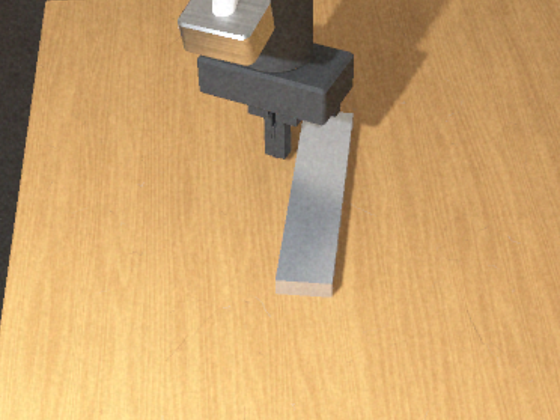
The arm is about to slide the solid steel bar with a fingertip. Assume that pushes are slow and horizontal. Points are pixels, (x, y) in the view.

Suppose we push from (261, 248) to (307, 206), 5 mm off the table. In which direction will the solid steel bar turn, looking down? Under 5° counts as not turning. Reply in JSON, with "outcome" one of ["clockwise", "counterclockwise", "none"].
{"outcome": "counterclockwise"}
